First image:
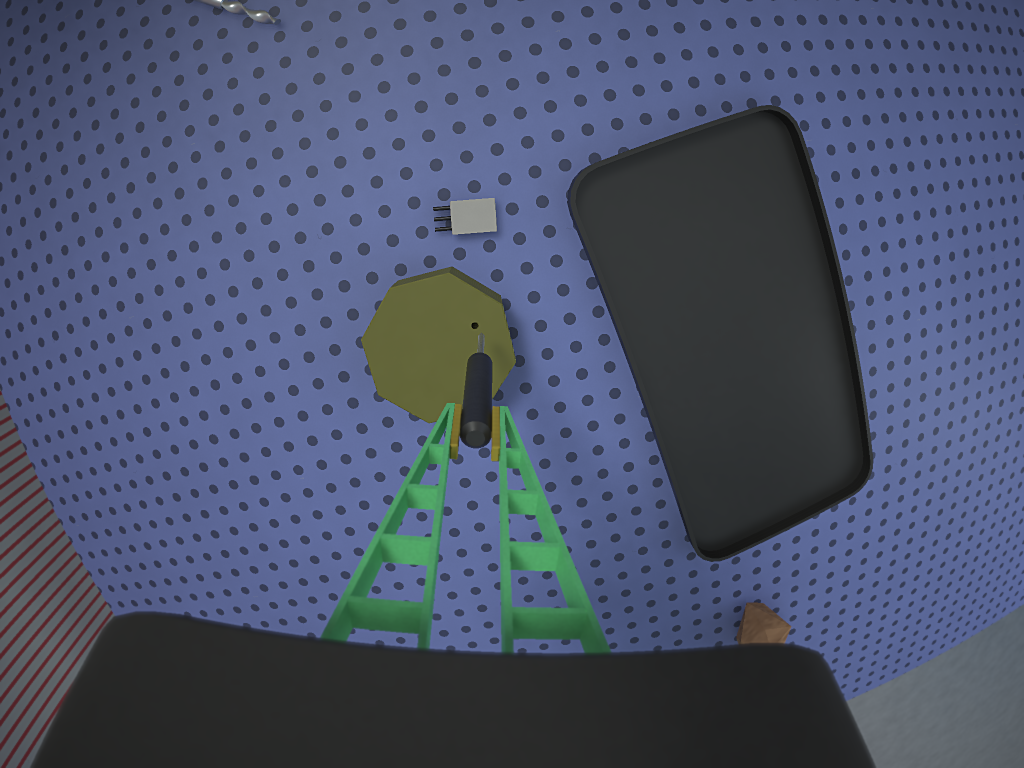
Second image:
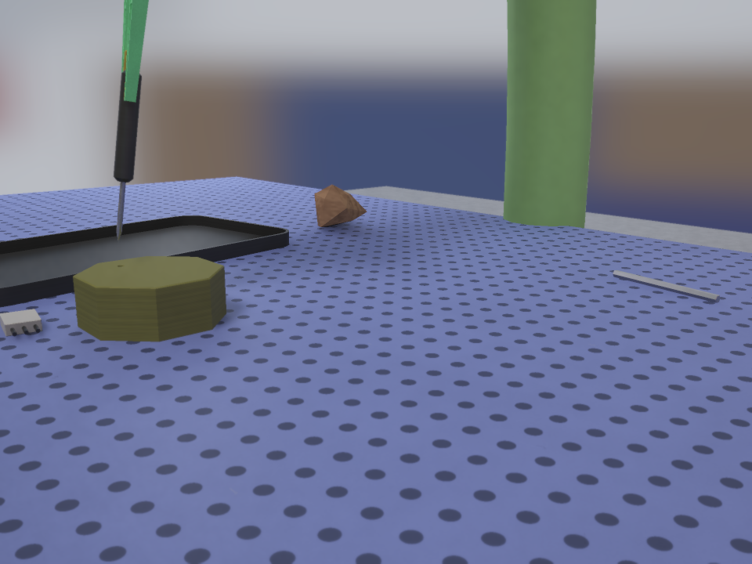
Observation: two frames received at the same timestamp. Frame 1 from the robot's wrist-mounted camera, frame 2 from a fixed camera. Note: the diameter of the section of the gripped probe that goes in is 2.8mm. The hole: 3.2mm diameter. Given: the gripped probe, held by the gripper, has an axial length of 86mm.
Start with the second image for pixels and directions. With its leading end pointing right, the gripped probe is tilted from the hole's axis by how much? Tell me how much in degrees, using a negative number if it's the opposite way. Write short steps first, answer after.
Leading end at (118, 240)
50 mm back along its center line: (126, 143)
If it were straight, that would be at (110, 142)
The difference has a component of 15.7 px right
At about 2.09 px/mm, that's 15.7 / 2.09 = 7.5 mm
Its rear end leans asin(7.5 / 50) = 9° that way, so its leading end points left
Answer: -9
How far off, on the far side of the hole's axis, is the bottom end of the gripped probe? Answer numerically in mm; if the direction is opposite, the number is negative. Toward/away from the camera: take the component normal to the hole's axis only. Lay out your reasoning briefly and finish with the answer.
The second image: leading end at (118, 240), hole at (120, 265)
The first image: leading end at (481, 332), hole at (474, 325)
Let g be the gap along the axis, d the offset away from the second image's camera, and s the offset to the right in the second image
s ≈ -0.2 mm
In the second image it looks 13.4 mm out along the axis: 0.98 g + 0.21 d = 13.4
In the first image it looks 3.2 mm across the axis (right is positive): 1.0 d - 0.07 s = 3.2
Solving: g = 13.0 mm, d = 3.2 mm
Answer: 3.2
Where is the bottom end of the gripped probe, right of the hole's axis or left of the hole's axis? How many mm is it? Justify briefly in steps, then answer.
Leading end at (118, 240), hole at (120, 265)
Gap along the axis ≈ 13.0 mm
Pushed straight in, it lands at (120, 264)
Its miss has a component of 0.3 px left
Scale that way ≈ 2.03 px/mm
Offset = 0.3 / 2.03 = 0.1 mm
Answer: 0.1 mm left
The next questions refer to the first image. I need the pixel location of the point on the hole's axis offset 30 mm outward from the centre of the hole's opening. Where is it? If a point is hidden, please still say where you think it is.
(473, 341)
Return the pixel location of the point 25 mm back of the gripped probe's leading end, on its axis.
(480, 356)
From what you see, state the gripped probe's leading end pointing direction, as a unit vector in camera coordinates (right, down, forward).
[-0.03, -0.44, 0.90]
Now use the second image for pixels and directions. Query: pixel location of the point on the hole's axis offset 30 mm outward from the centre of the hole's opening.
(116, 208)
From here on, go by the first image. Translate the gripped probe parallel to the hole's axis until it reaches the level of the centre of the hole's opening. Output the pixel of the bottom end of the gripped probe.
(481, 326)
